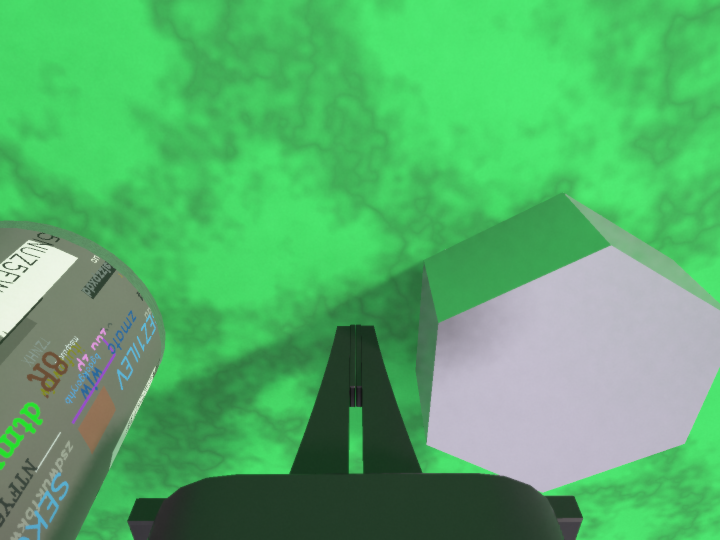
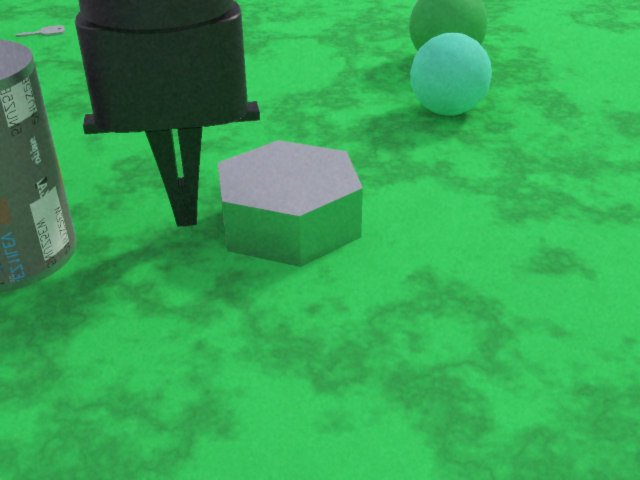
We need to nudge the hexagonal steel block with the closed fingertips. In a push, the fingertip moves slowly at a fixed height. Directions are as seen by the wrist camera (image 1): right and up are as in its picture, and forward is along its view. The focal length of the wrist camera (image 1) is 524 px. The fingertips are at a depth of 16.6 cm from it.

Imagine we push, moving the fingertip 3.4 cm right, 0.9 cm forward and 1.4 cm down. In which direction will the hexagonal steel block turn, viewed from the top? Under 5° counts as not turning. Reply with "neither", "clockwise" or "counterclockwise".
counterclockwise
